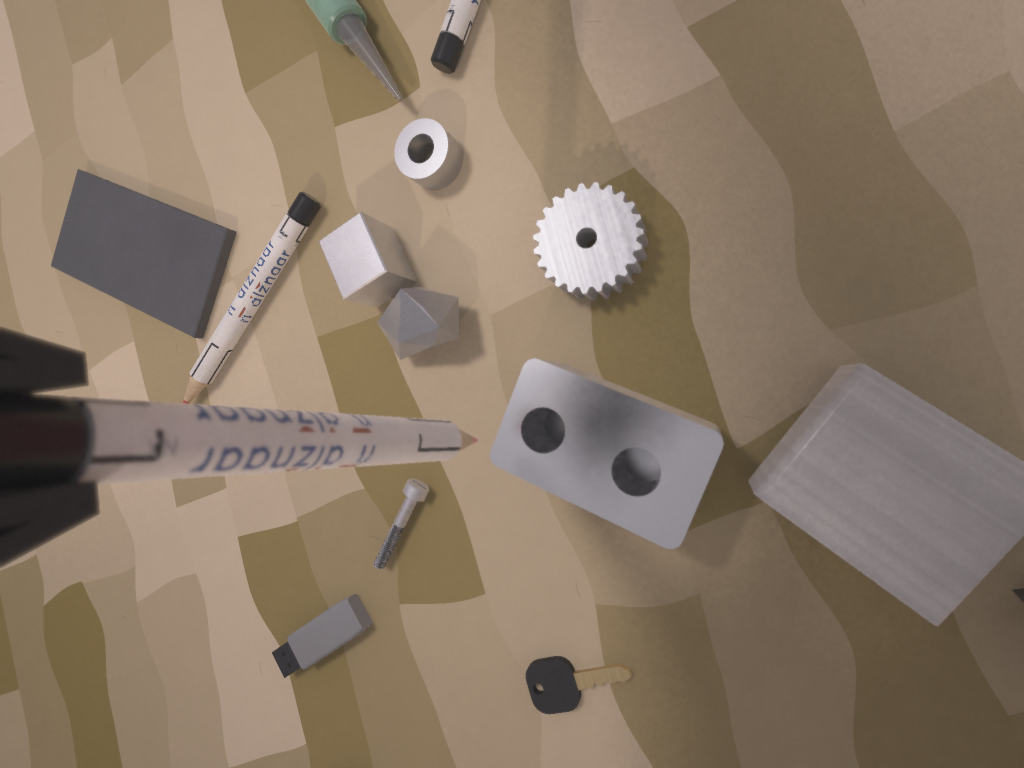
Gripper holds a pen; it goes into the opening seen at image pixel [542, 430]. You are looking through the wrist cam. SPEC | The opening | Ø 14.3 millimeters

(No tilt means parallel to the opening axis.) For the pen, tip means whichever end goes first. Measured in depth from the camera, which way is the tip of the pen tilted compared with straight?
Toward the camera
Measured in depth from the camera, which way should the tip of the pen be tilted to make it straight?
Away from the camera
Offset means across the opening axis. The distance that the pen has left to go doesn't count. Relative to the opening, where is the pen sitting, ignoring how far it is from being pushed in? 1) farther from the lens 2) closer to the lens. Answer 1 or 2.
1
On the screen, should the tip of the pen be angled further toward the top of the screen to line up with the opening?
Yes
